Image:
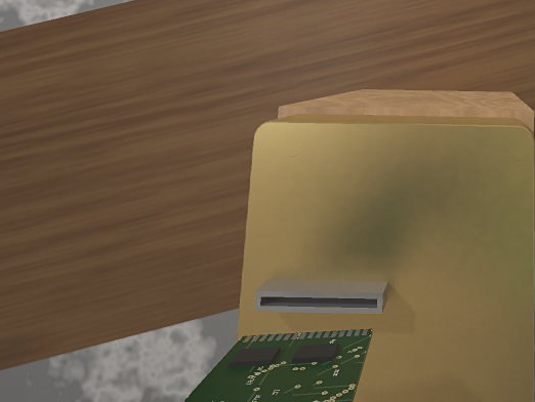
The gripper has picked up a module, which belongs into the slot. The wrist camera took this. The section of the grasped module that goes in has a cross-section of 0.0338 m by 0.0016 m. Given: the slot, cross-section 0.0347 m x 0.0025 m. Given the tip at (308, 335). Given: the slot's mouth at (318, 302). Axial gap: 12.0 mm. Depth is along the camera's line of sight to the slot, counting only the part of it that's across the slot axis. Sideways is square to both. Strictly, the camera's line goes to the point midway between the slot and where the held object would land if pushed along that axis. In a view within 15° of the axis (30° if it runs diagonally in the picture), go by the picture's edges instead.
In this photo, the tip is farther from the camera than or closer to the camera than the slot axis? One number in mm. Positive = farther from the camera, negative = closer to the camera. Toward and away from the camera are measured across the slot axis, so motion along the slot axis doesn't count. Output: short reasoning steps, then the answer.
Tip at (308, 335), slot at (318, 302)
Gap along the axis ≈ 12.0 mm
Pushed straight in, it lands at (324, 310)
Its miss has a component of 3.3 px farther from the camera
Scale that way ≈ 3.63 px/mm
Offset = 3.3 / 3.63 = 0.9 mm
Answer: +0.9

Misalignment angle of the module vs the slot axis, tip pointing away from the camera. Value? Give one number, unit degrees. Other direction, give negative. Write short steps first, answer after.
Tip at (308, 335)
20 mm back along its center line: (284, 376)
If it were straight, that would be at (273, 390)
The difference has a component of 16.7 px closer to the camera
At about 4.9 px/mm, that's 16.7 / 4.9 = 3.4 mm
Its rear end leans asin(3.4 / 20) = 10° that way, so its tip points farther from the camera
Answer: +10

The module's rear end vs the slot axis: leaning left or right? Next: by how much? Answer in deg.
1° right

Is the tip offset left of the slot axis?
No

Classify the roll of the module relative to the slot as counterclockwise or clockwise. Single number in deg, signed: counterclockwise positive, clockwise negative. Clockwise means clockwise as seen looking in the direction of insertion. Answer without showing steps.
+1

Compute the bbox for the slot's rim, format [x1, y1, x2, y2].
[260, 296, 377, 308]

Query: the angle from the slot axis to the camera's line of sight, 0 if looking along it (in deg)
31

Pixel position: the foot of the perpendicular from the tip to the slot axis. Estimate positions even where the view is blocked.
(302, 326)
